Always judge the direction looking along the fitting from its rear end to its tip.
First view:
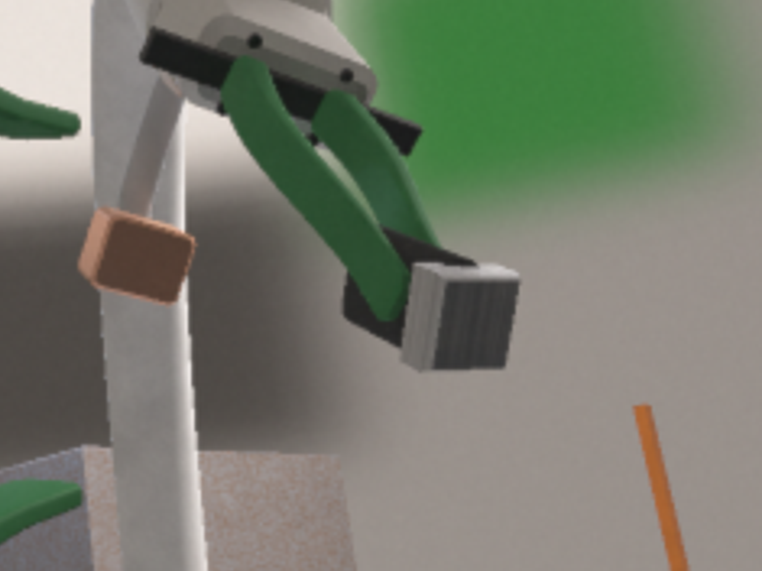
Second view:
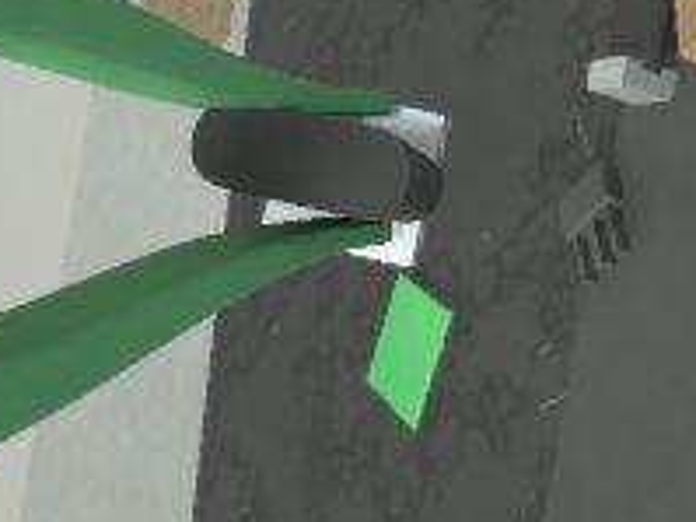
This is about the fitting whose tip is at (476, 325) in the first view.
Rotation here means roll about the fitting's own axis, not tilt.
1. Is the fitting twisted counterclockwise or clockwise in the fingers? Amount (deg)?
13° clockwise
